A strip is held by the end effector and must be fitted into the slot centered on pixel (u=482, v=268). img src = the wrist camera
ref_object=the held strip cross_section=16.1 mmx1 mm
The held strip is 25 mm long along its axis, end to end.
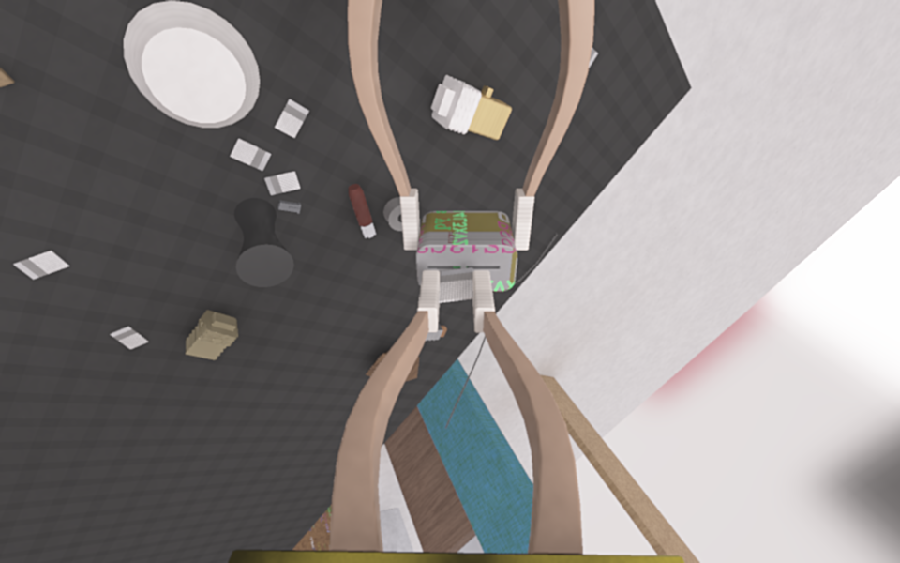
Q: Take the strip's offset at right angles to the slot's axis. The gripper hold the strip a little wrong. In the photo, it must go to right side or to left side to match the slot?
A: Right side

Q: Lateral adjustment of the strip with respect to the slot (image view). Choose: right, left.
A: Right

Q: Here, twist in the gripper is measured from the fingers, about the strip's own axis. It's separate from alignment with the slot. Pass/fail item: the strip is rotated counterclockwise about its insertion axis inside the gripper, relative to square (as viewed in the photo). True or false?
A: True

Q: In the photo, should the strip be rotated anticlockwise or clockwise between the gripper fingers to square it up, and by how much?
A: It should be rotated 9° clockwise between the fingers.

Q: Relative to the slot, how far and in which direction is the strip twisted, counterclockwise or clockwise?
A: It's twisted 9° counterclockwise.

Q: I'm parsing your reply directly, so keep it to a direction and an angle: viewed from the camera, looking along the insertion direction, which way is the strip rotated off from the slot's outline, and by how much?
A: counterclockwise 9°

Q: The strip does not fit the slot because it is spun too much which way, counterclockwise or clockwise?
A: counterclockwise
